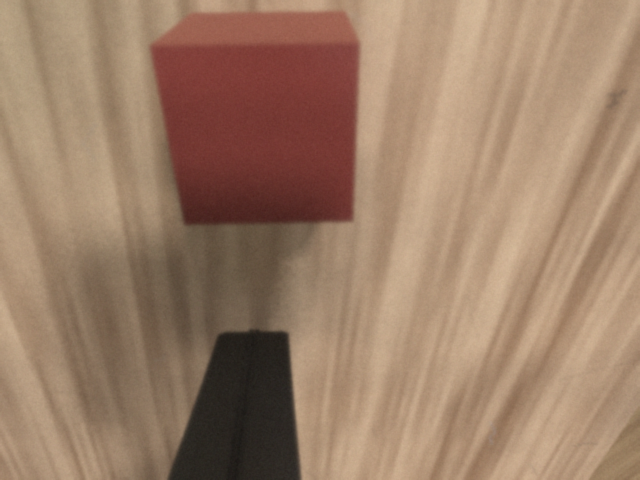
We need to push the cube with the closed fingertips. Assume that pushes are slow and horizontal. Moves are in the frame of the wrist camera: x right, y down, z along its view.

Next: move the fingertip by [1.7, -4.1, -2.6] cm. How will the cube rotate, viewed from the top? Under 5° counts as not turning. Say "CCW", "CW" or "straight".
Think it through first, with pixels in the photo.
The push goes from [255, 342] to [339, 126].
In the photo, it goes mostly up.
The center of mass is at [268, 112]. Projected to the push's height, it's at [269, 108].
The push's line passes right of the center of mass.
Pushing up, right of the center of mass, turns it counterclockwise.
Answer: CCW
